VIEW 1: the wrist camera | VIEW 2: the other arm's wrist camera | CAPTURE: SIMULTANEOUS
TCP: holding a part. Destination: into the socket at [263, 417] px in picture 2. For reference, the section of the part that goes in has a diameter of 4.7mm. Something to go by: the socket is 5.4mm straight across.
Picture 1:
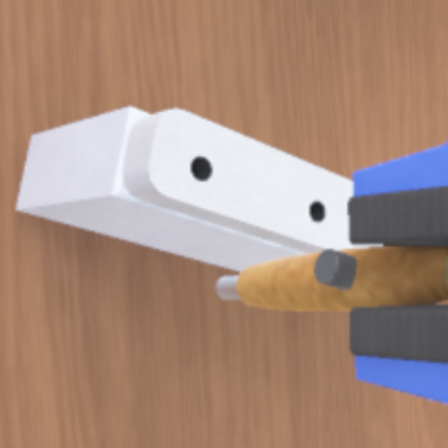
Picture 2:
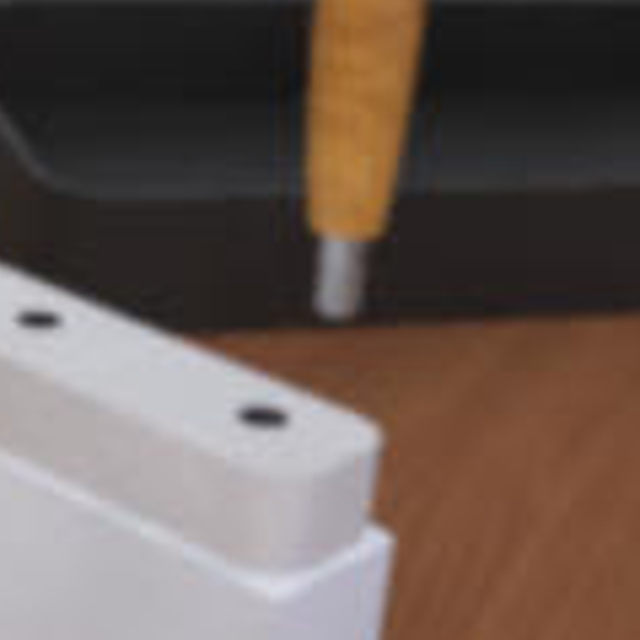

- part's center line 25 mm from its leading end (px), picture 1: (300, 283)

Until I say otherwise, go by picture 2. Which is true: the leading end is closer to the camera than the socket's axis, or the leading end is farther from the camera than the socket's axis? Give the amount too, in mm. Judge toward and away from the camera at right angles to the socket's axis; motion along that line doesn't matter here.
24.1 mm farther
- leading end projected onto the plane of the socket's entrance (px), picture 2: (333, 333)
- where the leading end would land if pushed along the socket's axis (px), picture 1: (216, 288)
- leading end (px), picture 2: (336, 308)
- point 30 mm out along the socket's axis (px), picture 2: (295, 135)
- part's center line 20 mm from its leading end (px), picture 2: (355, 138)
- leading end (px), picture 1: (225, 288)

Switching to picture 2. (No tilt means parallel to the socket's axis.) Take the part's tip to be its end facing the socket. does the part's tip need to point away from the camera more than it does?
no
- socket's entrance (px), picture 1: (201, 168)
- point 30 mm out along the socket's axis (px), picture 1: (292, 153)
